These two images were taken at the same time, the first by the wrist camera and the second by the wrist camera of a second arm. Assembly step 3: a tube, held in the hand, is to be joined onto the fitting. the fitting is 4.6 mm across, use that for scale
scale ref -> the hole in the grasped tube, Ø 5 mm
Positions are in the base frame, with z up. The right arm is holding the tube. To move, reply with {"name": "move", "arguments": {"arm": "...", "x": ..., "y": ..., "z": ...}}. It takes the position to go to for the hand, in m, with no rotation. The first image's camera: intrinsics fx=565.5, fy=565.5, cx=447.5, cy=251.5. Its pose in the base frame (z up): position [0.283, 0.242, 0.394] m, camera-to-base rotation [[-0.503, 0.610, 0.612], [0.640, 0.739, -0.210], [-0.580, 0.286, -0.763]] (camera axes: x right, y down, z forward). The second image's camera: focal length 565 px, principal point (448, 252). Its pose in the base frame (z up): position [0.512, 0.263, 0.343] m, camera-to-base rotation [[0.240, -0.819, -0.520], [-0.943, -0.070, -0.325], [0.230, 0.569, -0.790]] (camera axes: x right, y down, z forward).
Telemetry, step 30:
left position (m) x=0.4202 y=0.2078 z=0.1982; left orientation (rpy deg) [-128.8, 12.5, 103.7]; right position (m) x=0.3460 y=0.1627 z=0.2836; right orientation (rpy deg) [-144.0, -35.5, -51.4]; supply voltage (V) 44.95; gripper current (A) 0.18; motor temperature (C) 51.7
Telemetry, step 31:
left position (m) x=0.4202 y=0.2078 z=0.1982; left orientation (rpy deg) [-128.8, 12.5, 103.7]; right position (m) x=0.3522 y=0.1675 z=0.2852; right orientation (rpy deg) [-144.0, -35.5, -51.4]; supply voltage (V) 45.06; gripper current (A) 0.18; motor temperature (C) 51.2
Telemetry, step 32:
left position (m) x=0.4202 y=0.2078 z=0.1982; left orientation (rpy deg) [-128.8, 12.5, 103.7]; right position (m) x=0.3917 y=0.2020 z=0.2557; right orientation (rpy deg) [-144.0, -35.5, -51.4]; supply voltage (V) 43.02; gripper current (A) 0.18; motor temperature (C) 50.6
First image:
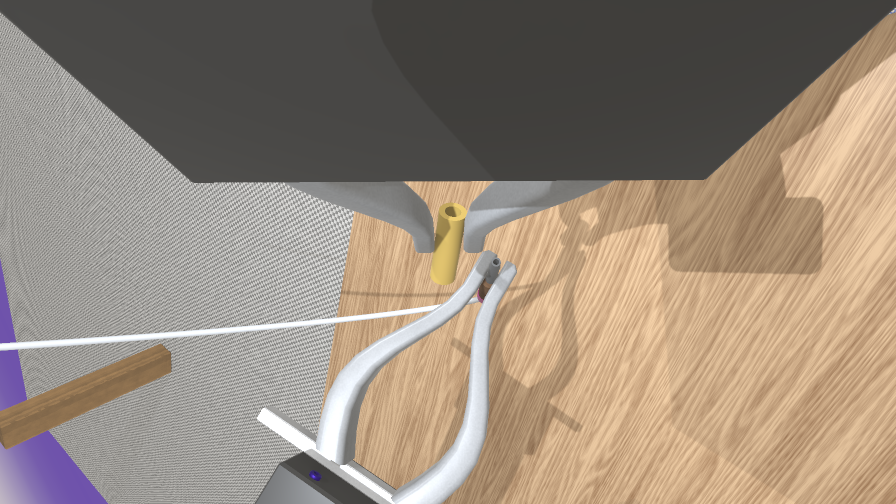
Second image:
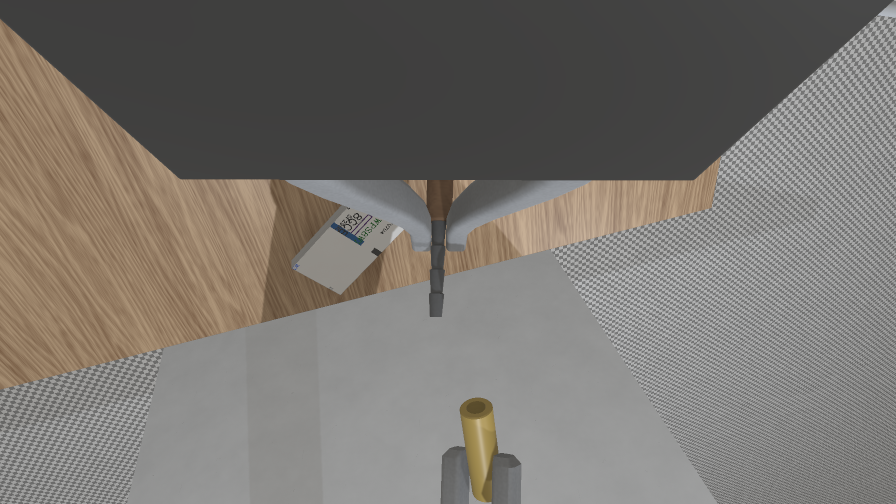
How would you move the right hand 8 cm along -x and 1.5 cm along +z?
{"name": "move", "arguments": {"arm": "right", "x": 0.3117, "y": 0.2020, "z": 0.2707}}
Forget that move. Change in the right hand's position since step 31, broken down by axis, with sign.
x=0.0395 y=0.0345 z=-0.0295
